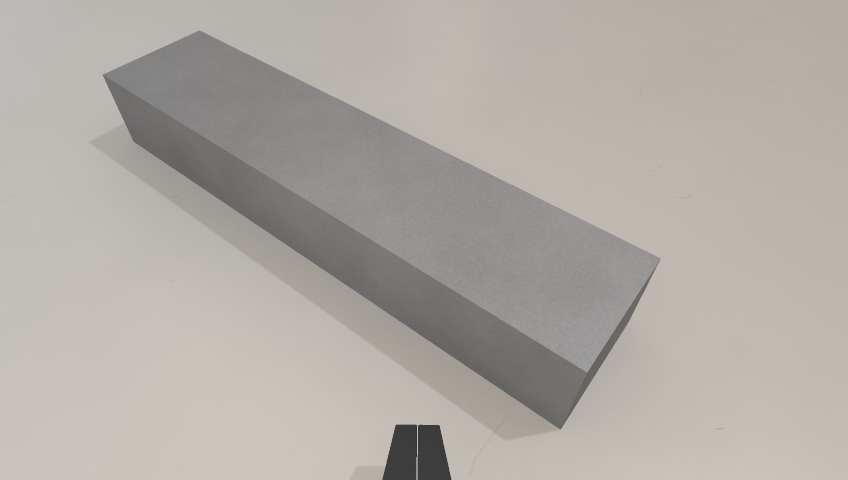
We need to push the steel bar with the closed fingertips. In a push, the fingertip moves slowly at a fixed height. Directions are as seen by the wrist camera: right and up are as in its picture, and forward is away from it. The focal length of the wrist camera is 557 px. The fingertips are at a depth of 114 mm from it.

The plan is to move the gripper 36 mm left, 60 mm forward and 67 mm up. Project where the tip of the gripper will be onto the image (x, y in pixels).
[305, 162]

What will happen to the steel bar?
It slides along with almost no turn.

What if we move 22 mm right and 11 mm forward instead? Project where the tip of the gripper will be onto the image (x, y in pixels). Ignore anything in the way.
[514, 428]

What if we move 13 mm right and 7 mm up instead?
[480, 411]

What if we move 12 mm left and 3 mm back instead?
[355, 452]
